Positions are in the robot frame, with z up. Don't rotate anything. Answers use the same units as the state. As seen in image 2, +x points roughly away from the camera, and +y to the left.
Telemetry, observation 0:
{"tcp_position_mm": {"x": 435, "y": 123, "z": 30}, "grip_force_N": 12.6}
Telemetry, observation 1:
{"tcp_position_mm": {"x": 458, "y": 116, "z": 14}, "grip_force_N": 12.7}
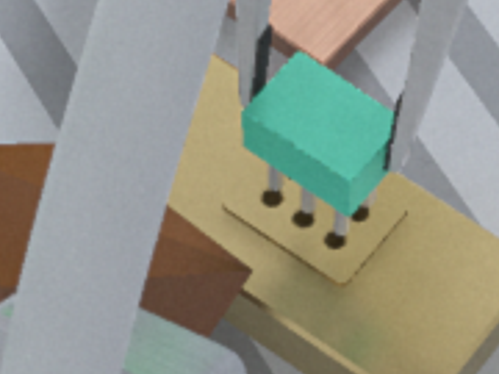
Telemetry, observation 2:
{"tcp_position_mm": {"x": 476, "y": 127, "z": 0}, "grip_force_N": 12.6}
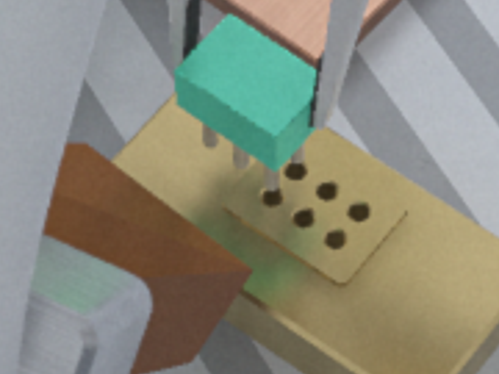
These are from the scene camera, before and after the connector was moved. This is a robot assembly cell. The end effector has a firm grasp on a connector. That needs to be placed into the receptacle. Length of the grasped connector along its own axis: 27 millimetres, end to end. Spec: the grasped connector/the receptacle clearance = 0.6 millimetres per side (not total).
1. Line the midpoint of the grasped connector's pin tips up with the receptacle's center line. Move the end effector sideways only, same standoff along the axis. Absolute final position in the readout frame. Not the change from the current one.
{"x": 466, "y": 115, "z": 0}
